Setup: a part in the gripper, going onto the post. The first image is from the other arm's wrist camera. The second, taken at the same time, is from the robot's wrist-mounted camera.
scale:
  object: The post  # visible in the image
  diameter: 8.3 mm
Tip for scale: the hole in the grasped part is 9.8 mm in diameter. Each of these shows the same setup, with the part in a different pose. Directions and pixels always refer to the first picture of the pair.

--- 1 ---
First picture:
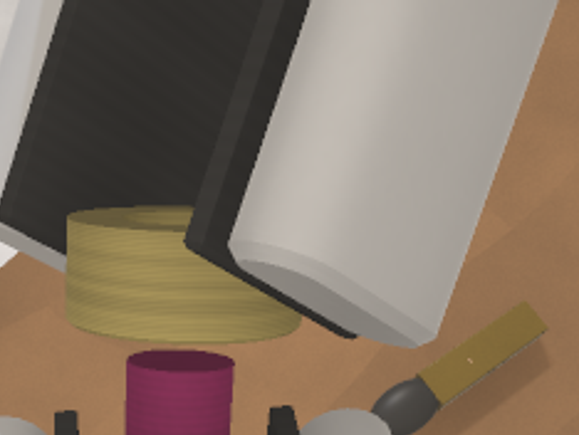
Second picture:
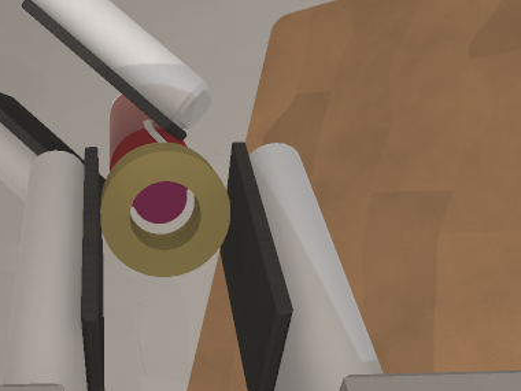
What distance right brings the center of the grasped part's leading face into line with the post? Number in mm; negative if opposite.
0.0
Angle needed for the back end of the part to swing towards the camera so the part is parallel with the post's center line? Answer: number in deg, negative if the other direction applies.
0

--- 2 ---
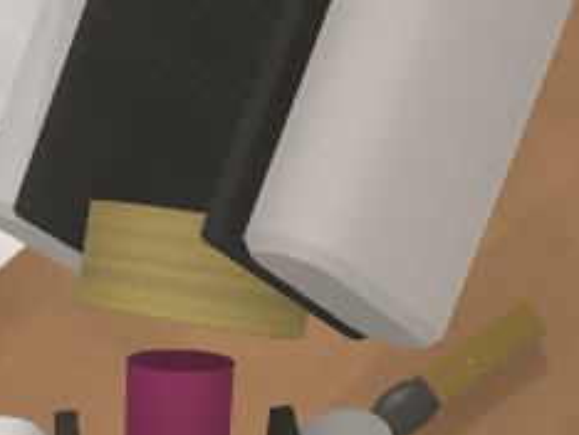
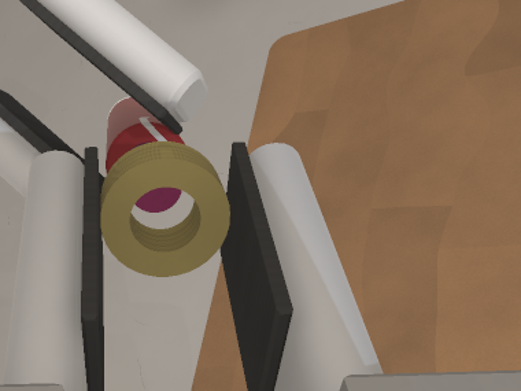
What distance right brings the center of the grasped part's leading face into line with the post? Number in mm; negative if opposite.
-0.5
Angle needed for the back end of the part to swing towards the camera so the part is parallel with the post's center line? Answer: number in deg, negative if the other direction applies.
8

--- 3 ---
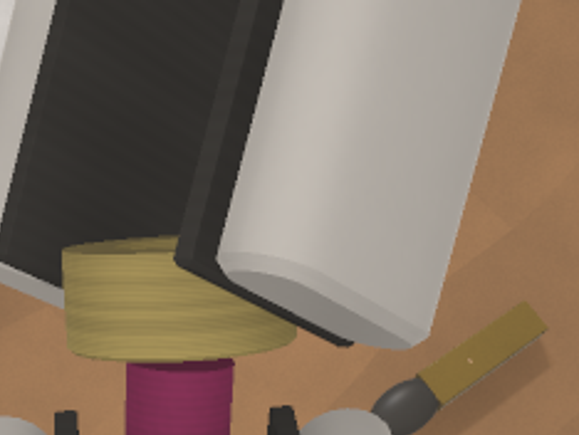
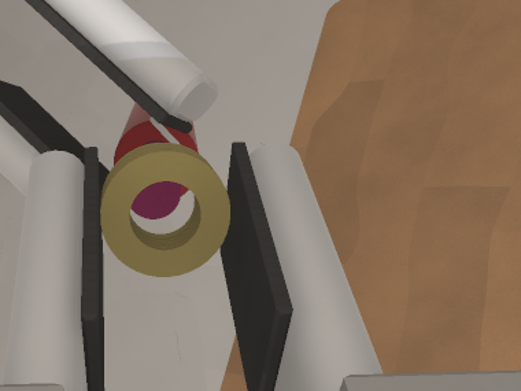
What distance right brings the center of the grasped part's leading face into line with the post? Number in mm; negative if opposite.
0.0
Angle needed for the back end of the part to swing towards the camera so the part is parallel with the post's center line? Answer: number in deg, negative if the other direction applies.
3
